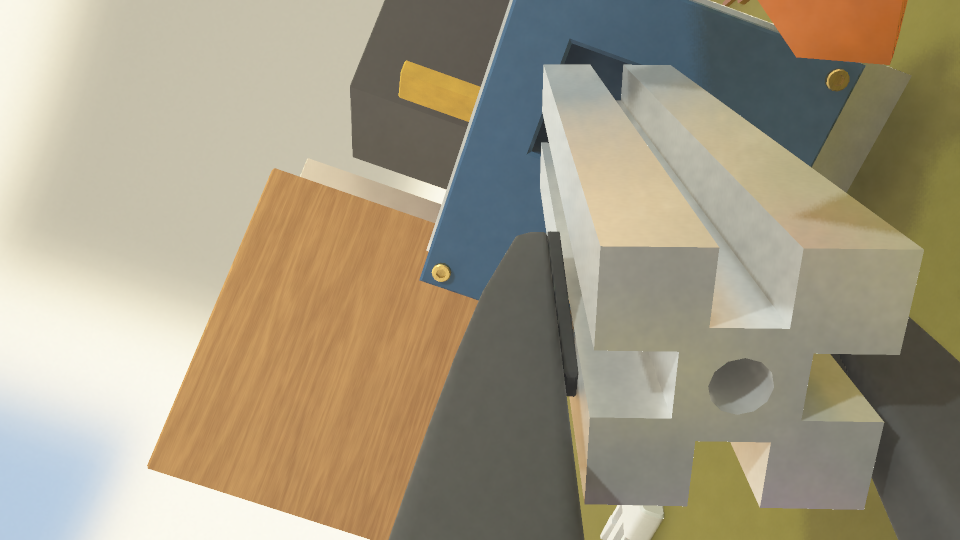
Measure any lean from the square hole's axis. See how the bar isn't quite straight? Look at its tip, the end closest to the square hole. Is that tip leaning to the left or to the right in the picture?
Left
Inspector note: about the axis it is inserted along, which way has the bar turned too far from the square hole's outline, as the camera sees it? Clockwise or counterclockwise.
counterclockwise
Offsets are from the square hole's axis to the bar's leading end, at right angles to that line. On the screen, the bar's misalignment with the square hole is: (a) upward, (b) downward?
(a) upward
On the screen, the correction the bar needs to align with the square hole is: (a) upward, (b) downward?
(b) downward
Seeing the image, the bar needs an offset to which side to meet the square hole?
The right
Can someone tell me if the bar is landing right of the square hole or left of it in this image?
It's landing left of it.
